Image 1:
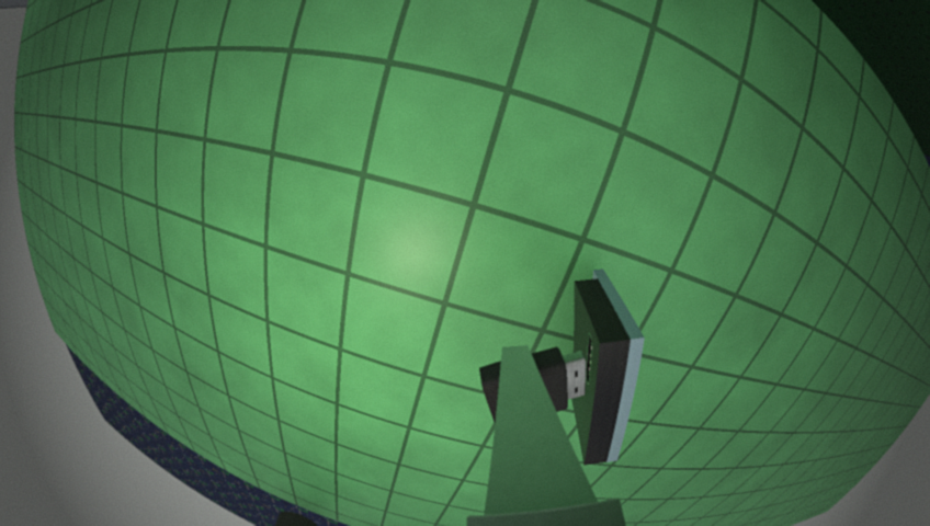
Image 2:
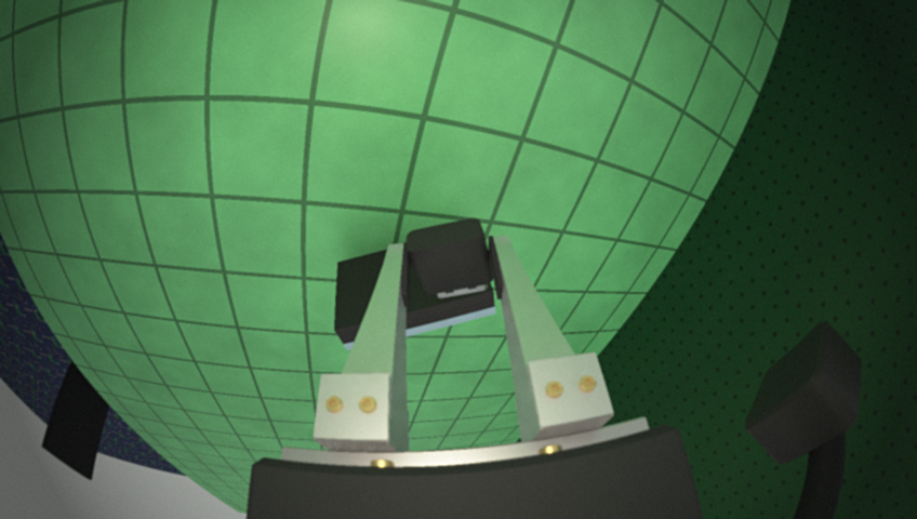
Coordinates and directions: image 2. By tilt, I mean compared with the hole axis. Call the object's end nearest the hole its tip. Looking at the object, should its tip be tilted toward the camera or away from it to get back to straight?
toward
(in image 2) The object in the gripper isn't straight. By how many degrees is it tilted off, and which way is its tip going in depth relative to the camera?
8.5°, tip away from the camera
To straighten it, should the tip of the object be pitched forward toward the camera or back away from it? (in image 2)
The tip should be pitched forward toward the camera.
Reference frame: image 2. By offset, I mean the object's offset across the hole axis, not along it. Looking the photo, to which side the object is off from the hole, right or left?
Right
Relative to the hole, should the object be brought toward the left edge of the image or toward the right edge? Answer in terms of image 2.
It should be brought toward the left edge.
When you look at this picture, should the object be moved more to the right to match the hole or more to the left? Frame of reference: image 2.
left
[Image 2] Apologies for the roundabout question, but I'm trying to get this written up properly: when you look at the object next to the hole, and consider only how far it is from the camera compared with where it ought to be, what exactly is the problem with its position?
It's too close to the camera
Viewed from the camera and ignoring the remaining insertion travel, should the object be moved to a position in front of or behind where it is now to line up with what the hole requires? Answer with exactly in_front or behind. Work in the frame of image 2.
behind
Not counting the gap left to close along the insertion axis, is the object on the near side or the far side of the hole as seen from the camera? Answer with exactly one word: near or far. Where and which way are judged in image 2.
near
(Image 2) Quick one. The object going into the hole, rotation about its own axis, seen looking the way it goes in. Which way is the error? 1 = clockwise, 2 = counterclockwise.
1
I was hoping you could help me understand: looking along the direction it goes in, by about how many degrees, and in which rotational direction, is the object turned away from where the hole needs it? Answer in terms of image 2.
9.7° clockwise
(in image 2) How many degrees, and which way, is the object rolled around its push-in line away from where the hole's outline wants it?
9.7° clockwise.
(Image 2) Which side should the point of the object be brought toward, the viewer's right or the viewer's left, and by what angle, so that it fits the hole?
The viewer's left, 5.3°
